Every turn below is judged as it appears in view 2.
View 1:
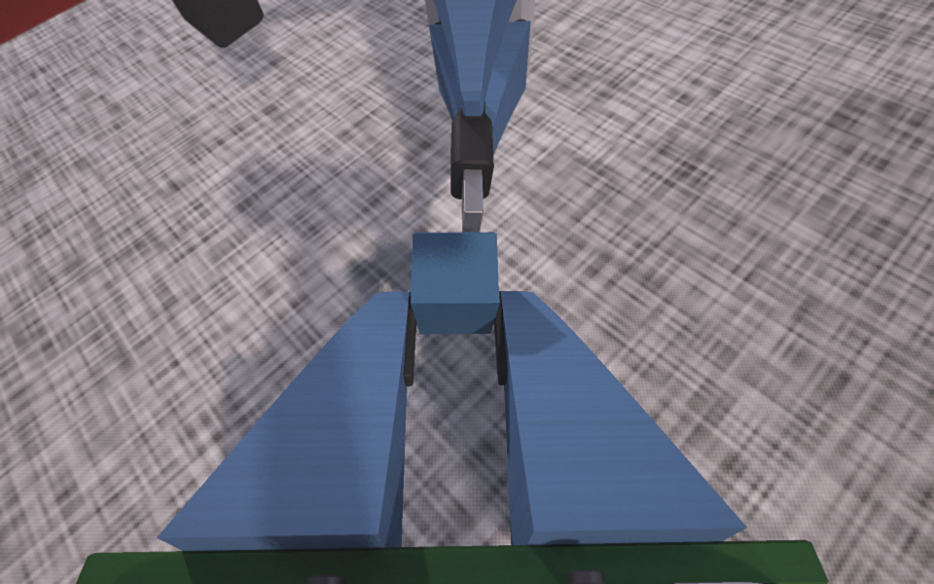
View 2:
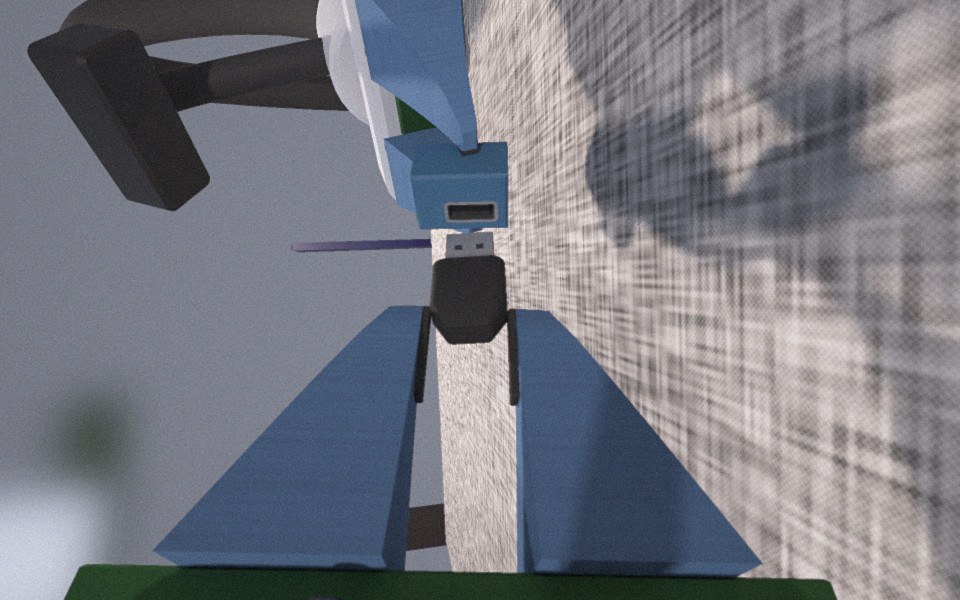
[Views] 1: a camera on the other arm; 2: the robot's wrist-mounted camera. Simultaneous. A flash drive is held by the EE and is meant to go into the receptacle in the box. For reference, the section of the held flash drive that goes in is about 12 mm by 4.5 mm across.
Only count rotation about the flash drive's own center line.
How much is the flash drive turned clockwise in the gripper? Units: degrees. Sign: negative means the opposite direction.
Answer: -7
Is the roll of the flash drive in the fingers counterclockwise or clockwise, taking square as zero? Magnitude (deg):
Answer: Counterclockwise, 7°
